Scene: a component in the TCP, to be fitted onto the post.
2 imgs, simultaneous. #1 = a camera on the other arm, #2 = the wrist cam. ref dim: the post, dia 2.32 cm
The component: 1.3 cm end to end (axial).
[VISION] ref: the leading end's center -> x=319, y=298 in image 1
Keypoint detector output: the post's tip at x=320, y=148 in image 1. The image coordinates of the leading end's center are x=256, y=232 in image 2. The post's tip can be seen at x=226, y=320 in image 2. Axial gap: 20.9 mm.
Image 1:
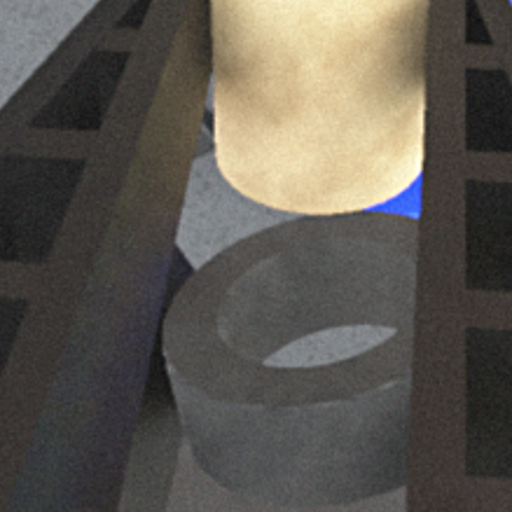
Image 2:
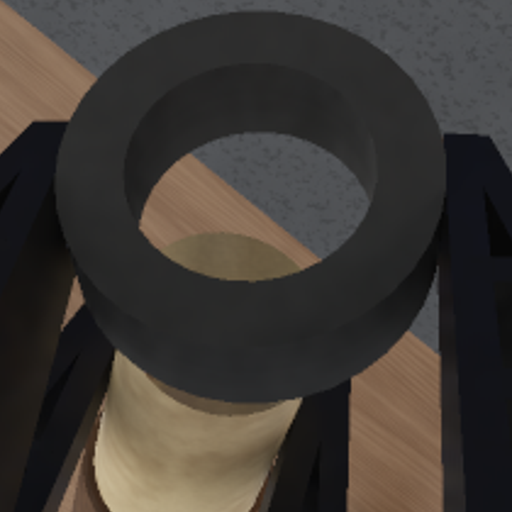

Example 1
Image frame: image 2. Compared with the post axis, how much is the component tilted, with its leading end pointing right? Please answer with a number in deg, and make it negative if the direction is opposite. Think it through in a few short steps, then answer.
Leading end at x=256, y=232
10 mm back along its center line: x=251, y=182
If it were straight, that would be at x=273, y=181
The difference has a component of 20.4 px left
At about 10.18 px/mm, that's 20.4 / 10.18 = 2.0 mm
Its back end leans asin(2.0 / 10) = 12° that way, so its leading end points right
=> +12
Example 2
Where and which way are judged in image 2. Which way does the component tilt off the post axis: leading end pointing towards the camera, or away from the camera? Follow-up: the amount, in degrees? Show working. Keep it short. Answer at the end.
Leading end at x=256, y=232
10 mm back along its center line: x=251, y=182
If it were straight, that would be at x=273, y=181
The difference has a component of 6.6 px towards the camera
At about 8.54 px/mm, that's 6.6 / 8.54 = 0.8 mm
Its back end leans asin(0.8 / 10) = 5° that way, so its leading end points away from the camera
=> away, 5°
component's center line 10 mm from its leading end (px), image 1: x=334, y=369
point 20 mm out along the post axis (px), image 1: x=320, y=291
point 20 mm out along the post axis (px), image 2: x=255, y=234
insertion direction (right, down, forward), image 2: [-0.17, 0.58, 0.80]
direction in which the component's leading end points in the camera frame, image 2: [0.04, 0.57, 0.82]
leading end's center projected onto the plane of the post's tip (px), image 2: x=226, y=322
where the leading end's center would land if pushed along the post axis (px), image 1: x=319, y=150
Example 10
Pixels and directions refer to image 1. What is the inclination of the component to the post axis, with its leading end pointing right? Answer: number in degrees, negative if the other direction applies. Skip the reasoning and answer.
-11
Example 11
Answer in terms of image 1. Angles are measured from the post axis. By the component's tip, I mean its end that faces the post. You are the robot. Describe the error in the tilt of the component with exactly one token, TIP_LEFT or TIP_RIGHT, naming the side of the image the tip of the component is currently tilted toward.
TIP_LEFT
